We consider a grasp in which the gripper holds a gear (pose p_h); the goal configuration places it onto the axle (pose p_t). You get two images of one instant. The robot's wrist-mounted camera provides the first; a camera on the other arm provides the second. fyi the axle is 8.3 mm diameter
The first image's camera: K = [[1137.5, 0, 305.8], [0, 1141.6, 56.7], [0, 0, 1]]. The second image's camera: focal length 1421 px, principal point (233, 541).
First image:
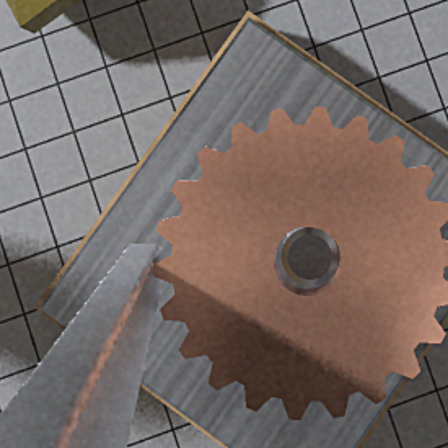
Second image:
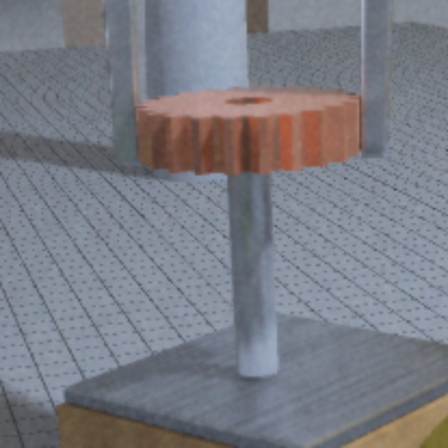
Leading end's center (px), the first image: (307, 256)
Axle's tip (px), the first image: (309, 257)
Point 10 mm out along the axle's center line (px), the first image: (310, 262)
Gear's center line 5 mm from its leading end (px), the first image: (307, 258)
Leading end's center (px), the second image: (249, 154)
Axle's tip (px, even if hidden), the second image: (248, 156)
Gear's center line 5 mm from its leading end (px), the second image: (248, 126)
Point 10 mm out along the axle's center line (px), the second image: (245, 101)
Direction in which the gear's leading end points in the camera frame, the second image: [0.05, 0.91, 0.42]
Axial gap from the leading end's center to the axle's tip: 0 mm
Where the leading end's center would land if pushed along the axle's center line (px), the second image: (249, 156)
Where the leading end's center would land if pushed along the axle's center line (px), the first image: (307, 256)
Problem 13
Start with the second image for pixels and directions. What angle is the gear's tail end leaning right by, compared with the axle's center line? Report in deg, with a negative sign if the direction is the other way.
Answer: 0
